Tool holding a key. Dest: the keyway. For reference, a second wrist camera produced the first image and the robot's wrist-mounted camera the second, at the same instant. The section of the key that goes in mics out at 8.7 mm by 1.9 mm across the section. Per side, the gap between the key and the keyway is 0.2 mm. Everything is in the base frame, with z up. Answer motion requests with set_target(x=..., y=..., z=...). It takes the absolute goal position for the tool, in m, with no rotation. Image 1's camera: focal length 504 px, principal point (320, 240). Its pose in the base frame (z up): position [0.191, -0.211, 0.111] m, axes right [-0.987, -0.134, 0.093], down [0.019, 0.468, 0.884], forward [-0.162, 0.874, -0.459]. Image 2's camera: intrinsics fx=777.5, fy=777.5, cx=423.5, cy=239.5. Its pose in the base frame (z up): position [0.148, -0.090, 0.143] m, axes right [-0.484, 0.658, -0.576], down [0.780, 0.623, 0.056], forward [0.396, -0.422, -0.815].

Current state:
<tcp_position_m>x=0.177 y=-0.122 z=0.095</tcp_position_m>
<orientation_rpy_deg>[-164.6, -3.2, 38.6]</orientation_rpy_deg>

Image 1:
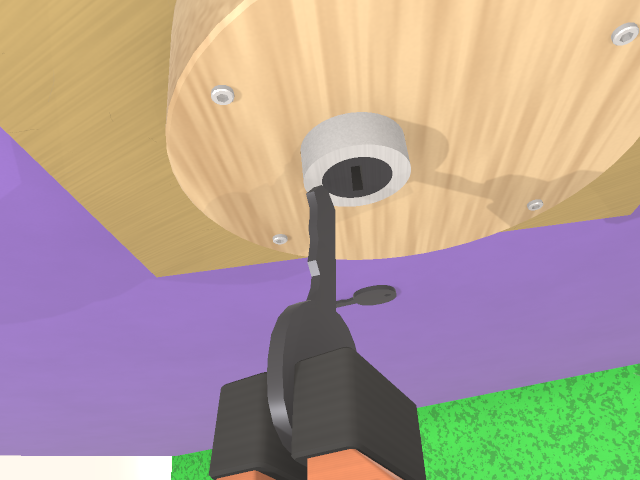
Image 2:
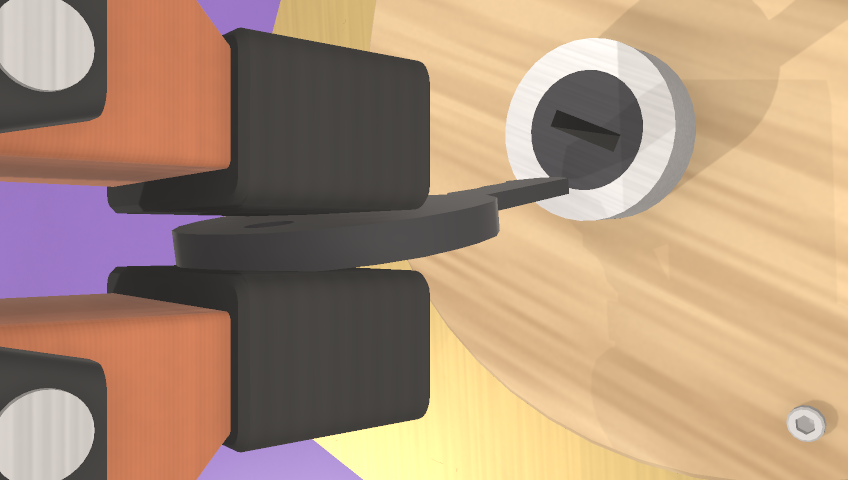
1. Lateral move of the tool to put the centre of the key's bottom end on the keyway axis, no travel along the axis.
set_target(x=0.169, y=-0.123, z=0.095)
